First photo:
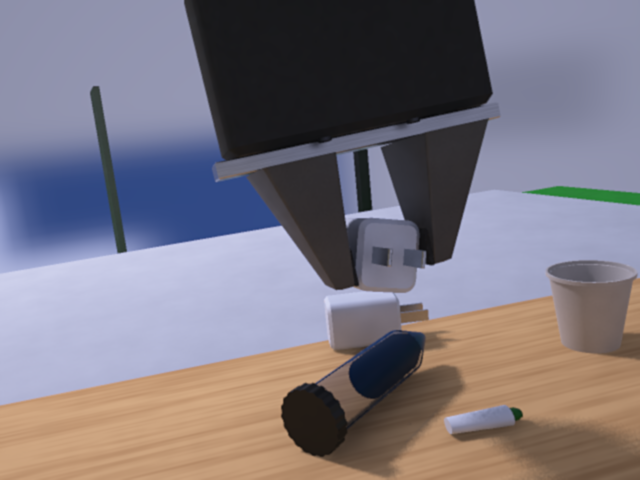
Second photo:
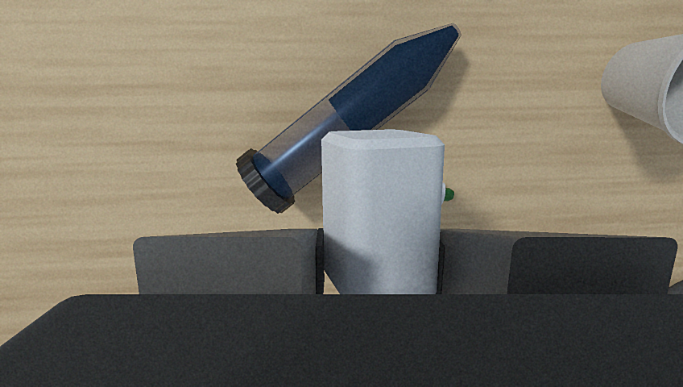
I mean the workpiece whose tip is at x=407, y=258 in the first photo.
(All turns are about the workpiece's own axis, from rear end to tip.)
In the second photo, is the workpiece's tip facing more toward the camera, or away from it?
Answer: Away
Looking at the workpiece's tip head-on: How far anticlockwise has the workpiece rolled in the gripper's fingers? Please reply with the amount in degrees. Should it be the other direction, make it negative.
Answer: -18
